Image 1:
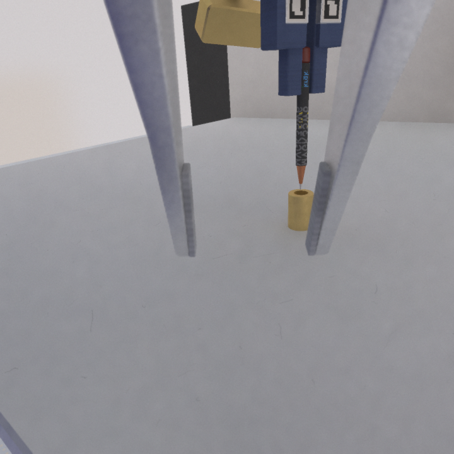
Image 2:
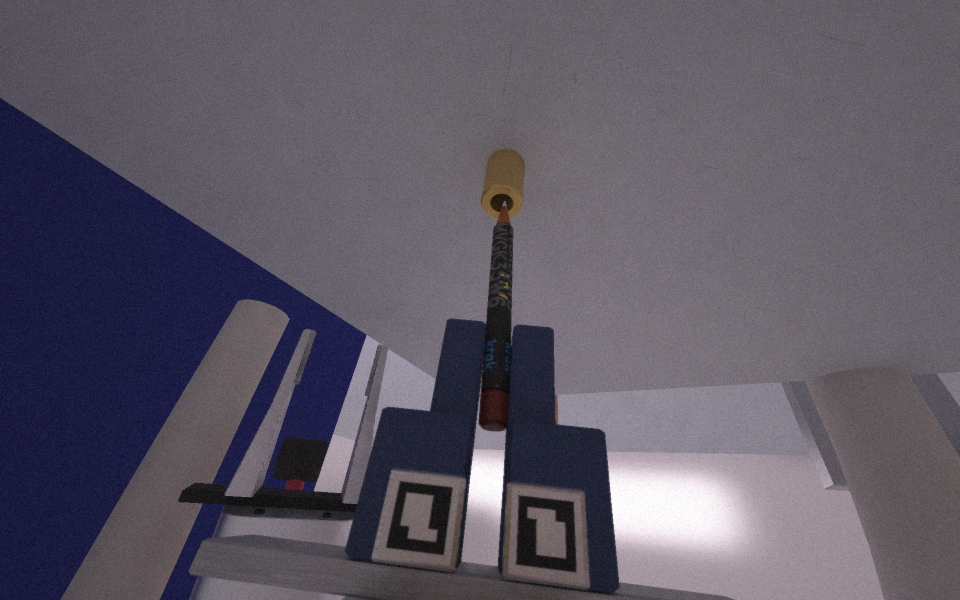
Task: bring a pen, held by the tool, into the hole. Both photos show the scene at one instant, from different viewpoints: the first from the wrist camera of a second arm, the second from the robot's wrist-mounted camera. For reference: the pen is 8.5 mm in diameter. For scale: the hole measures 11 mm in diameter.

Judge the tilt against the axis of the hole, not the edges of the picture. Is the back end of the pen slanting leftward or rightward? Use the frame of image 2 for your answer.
It slants rightward.

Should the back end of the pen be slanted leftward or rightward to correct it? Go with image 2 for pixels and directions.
It should be slanted leftward.

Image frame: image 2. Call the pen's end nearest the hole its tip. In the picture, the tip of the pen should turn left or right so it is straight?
right

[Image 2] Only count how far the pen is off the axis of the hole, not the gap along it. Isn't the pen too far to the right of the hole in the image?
Yes

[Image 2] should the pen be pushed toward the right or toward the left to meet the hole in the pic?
toward the left

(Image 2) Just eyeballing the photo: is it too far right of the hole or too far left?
It's too far right.

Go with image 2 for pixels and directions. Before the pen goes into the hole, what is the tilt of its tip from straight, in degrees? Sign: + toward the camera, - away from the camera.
-3°

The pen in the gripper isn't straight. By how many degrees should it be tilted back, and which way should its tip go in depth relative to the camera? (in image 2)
3°, tip toward the camera

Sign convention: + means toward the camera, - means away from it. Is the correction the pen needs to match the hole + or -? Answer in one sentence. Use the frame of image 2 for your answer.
The correction is -.

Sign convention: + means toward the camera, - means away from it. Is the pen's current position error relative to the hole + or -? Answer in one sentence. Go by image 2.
The error is +.
